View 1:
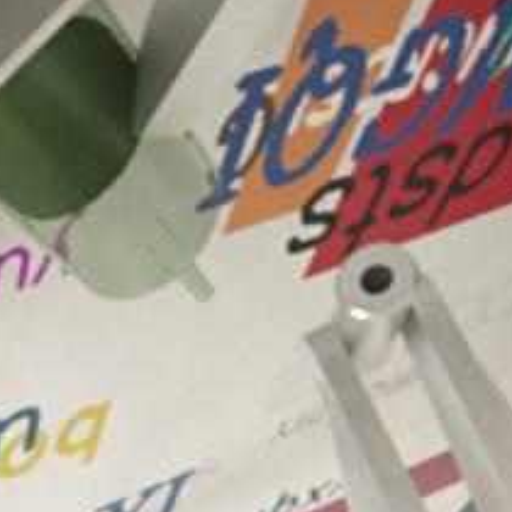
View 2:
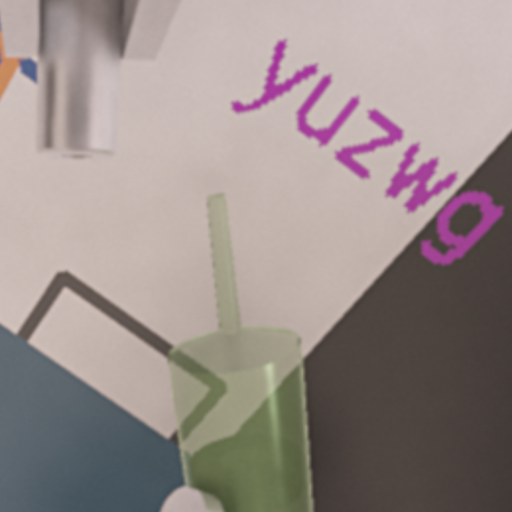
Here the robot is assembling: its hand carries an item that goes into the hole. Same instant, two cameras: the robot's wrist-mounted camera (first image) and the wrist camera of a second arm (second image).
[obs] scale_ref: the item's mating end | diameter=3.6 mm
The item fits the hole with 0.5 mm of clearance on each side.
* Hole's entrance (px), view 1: (376, 279)
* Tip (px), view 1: (205, 293)
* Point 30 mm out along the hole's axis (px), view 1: (407, 174)
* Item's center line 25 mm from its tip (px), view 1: (139, 216)
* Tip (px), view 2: (215, 195)
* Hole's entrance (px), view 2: (75, 156)
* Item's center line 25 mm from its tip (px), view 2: (232, 351)
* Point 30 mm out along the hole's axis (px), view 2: (68, 374)
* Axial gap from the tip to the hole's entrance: 3.9 mm
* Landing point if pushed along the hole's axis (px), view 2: (218, 168)
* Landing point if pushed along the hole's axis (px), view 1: (206, 303)
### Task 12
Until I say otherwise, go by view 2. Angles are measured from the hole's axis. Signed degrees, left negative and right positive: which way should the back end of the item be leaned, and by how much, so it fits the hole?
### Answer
-12°
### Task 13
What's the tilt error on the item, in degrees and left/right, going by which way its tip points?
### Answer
12° left
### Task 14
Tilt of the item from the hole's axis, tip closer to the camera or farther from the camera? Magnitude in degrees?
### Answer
13° closer
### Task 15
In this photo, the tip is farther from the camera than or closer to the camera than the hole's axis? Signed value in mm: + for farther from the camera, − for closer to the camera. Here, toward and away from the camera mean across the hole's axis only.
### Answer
12.7
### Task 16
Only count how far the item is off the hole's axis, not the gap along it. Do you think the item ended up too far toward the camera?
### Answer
No
